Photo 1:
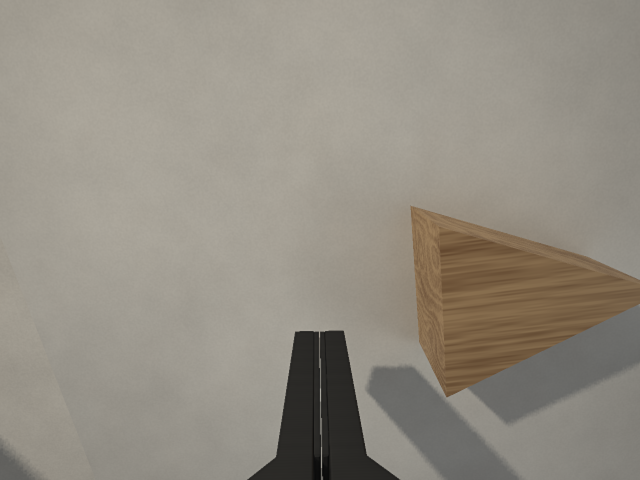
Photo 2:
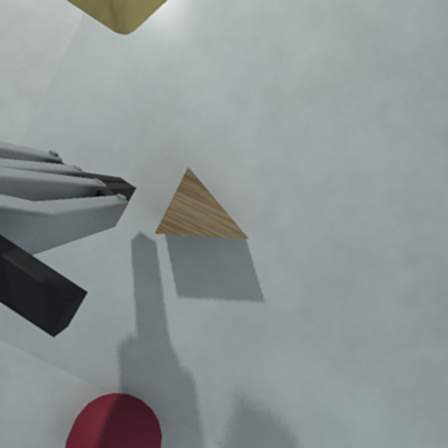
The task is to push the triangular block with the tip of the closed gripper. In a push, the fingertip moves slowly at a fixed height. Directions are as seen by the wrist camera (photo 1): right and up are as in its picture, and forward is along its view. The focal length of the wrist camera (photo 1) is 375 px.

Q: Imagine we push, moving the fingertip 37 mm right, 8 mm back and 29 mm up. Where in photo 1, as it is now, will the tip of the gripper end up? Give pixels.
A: [450, 254]

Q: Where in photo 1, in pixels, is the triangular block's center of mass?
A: [491, 287]

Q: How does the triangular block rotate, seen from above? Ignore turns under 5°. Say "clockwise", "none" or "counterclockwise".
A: clockwise

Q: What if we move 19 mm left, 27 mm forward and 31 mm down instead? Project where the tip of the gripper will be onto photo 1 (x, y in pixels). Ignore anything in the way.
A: [268, 408]

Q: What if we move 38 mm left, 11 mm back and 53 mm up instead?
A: [180, 168]

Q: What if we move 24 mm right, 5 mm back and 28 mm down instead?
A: [400, 450]
